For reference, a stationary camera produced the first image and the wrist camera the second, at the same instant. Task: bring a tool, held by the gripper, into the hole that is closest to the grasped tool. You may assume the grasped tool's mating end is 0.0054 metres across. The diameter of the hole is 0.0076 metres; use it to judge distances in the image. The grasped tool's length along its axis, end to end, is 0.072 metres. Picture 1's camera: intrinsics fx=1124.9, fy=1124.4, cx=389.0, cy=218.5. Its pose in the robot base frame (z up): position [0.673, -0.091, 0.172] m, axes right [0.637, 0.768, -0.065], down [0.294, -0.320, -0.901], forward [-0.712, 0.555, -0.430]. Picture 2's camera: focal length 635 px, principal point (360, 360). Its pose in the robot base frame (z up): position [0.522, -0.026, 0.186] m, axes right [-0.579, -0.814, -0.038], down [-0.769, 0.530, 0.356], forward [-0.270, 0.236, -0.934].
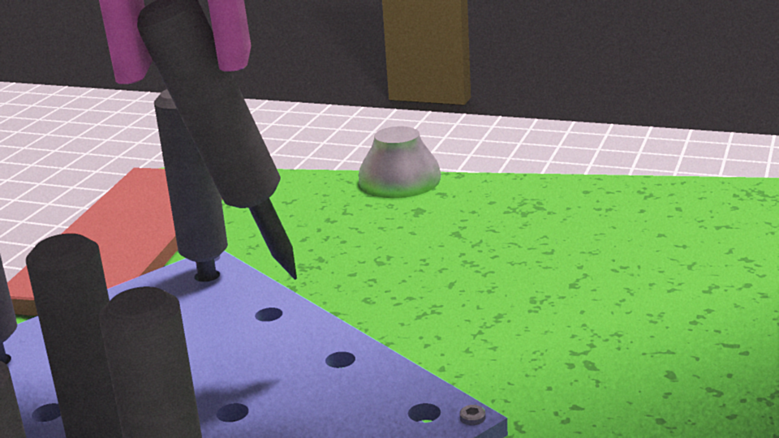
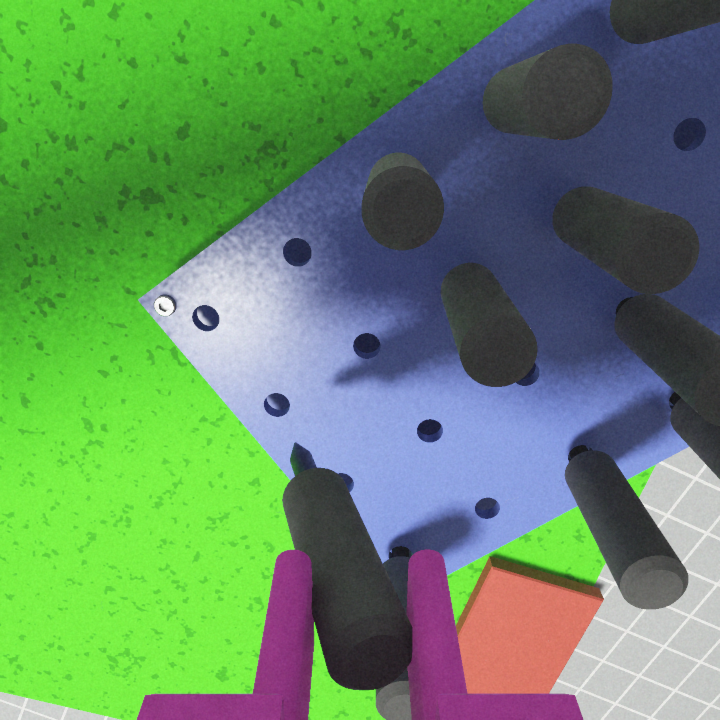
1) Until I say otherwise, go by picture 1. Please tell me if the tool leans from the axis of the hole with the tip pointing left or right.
Right

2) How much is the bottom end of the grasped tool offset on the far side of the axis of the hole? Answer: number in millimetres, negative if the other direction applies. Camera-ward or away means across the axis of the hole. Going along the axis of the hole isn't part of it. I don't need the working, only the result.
-0.4

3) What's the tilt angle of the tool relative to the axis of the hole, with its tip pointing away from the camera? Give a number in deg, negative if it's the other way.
0
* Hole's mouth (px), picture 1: (340, 359)
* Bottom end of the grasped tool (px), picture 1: (295, 278)
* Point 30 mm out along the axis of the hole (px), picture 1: (329, 252)
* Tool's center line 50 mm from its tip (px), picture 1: (206, 94)
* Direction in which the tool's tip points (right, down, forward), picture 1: [0.35, 0.83, 0.44]
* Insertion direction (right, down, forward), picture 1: [0.06, 0.90, 0.43]
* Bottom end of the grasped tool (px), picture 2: (295, 443)
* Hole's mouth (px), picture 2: (276, 405)
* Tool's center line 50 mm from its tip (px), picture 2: (341, 568)
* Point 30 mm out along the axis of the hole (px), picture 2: (256, 457)
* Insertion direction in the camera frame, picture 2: [0.04, -0.36, 0.93]
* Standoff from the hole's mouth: 24.1 mm
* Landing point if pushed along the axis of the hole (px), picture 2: (306, 403)
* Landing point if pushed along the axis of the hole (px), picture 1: (305, 364)

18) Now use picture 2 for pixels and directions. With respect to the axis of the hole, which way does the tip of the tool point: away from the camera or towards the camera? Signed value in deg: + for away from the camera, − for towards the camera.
7

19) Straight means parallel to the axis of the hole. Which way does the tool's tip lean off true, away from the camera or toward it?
Away

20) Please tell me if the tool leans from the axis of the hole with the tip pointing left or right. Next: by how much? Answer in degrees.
Left, 16°

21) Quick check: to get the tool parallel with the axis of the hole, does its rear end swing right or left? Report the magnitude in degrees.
Left, 16°
